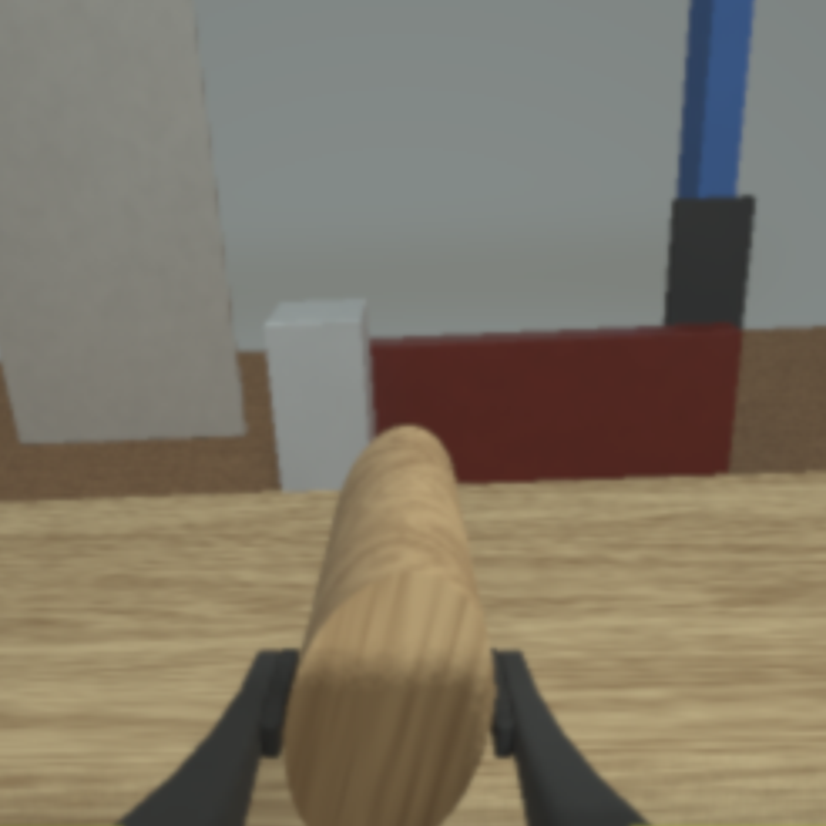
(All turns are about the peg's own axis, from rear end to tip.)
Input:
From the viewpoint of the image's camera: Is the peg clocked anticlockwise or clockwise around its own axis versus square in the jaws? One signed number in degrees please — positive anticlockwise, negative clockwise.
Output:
-13.0
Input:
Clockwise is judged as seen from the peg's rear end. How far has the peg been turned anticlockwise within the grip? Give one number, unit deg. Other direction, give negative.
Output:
-13.0
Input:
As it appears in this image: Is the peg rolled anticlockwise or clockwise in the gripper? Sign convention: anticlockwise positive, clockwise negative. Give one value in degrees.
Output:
-13.0
